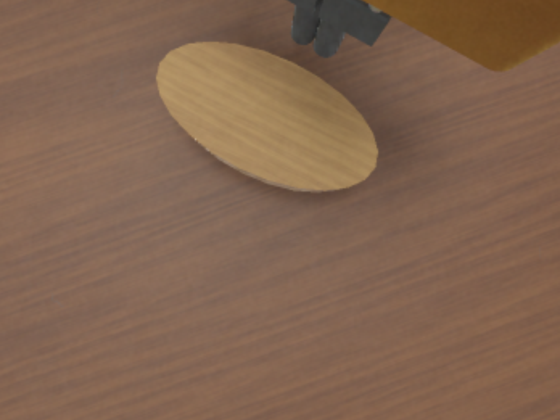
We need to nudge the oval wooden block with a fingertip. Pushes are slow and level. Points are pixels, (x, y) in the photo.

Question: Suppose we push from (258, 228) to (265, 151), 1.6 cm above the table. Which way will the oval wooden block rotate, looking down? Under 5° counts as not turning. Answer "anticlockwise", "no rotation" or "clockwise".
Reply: no rotation
